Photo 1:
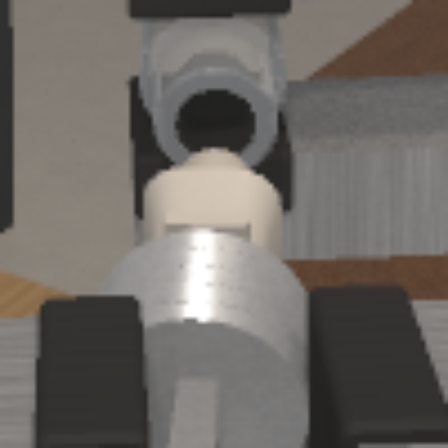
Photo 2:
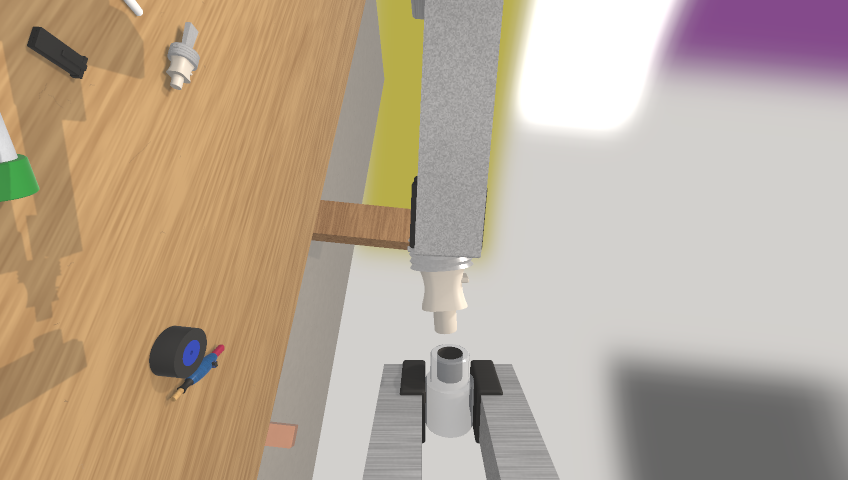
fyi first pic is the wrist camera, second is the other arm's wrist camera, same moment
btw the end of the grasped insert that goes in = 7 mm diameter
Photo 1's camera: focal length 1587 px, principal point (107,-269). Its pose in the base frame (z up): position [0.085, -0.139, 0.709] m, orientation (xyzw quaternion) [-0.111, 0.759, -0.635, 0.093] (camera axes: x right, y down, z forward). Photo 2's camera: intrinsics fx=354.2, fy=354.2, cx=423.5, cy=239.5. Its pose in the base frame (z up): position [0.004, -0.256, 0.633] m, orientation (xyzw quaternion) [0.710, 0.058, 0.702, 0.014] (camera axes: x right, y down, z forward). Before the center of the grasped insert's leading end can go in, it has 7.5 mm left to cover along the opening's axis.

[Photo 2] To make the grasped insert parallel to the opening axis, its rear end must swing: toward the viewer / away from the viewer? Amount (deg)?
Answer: 4° toward
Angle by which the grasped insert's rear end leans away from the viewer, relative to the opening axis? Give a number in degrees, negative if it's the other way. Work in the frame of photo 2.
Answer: +4
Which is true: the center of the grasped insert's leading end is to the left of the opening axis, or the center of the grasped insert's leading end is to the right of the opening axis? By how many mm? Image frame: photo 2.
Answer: 1.4 mm left
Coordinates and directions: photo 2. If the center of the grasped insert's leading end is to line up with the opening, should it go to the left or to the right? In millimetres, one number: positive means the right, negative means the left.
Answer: +1.4
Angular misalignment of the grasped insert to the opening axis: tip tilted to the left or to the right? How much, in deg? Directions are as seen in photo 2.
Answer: 4° right
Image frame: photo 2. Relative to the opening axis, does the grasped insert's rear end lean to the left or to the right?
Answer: left
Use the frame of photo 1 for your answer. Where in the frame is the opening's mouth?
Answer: (215,125)
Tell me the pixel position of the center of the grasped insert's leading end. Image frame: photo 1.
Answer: (216,178)
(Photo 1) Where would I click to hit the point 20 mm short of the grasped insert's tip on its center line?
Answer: (205,324)
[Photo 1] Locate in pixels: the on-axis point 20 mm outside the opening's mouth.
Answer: (223,243)
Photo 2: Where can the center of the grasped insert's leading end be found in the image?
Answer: (445,330)
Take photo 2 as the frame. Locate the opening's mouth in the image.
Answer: (450,352)
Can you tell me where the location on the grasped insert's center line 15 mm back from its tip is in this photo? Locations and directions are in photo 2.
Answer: (442,282)
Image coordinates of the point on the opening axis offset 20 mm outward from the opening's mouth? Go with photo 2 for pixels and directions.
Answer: (450,291)
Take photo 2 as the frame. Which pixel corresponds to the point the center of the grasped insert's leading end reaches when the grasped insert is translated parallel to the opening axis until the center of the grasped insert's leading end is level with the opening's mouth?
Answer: (445,352)
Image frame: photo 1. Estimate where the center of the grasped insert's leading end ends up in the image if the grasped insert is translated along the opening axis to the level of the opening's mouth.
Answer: (213,137)
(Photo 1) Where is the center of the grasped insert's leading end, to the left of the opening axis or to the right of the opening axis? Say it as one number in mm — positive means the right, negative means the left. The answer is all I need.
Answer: -0.3
